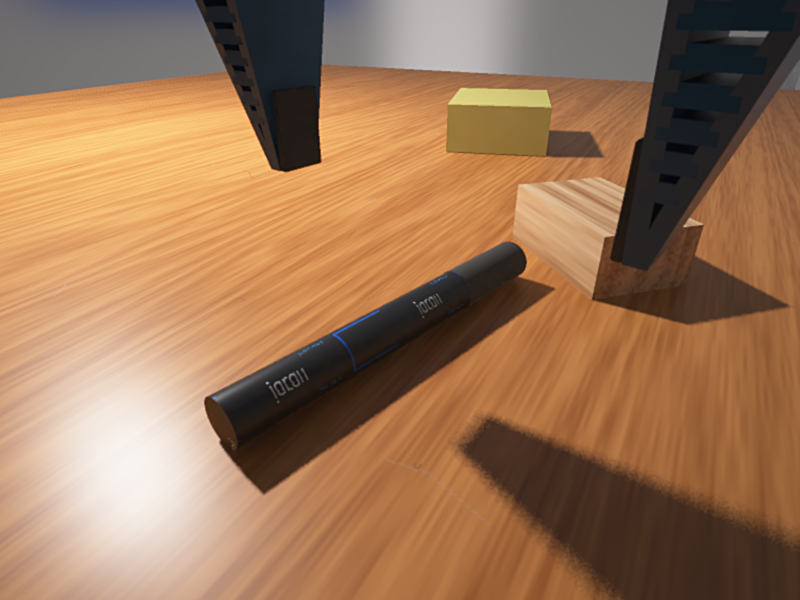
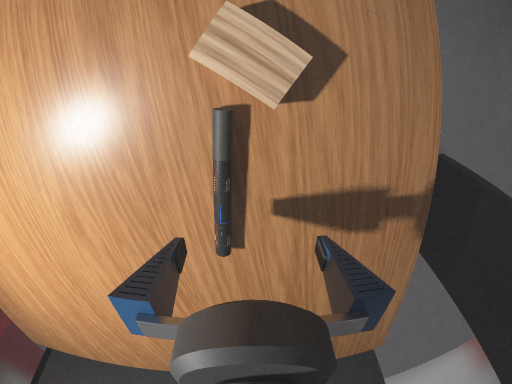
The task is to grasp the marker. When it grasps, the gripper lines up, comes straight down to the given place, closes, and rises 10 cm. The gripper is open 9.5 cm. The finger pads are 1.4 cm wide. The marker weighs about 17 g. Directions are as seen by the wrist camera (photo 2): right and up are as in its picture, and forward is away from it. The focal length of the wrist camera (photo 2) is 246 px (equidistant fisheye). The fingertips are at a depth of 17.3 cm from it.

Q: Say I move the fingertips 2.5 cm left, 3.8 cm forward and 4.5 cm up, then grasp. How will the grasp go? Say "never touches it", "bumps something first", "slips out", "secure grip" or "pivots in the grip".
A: secure grip

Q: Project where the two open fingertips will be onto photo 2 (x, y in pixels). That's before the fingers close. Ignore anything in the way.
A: [170, 185] and [278, 183]
